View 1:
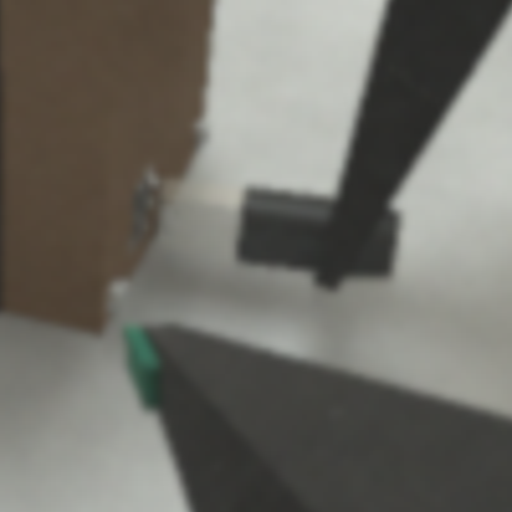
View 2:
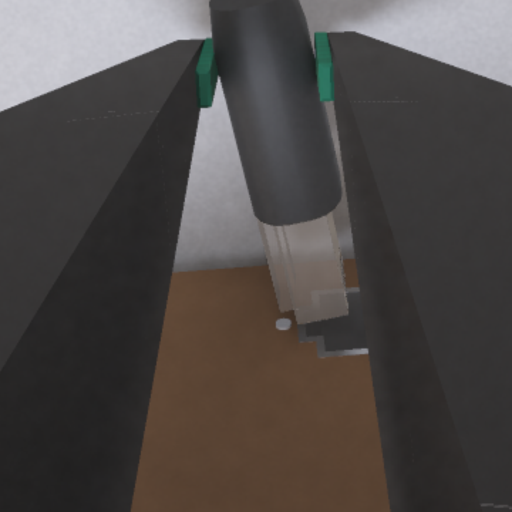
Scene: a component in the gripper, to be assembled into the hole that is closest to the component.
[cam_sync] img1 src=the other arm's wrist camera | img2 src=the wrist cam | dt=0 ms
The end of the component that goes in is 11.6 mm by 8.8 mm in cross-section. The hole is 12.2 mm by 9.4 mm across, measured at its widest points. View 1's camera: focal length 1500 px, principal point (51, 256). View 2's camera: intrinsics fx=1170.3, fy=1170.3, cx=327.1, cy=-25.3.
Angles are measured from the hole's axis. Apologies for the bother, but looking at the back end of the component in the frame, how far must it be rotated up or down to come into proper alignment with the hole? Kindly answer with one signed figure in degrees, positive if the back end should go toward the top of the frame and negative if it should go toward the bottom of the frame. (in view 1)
-5°

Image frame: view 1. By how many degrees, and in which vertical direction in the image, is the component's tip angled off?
5° down

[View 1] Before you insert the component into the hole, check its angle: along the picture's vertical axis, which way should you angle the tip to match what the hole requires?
Up

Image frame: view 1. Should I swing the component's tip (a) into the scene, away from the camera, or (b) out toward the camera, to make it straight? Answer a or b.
a

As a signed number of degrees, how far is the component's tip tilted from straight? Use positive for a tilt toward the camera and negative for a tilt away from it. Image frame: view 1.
+7°

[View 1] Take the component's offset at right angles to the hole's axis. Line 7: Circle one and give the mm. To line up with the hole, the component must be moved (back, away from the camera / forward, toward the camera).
Forward, toward the camera, 4.0 mm

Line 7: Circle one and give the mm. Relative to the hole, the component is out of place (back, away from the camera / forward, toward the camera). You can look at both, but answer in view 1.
Back, away from the camera, 4.0 mm
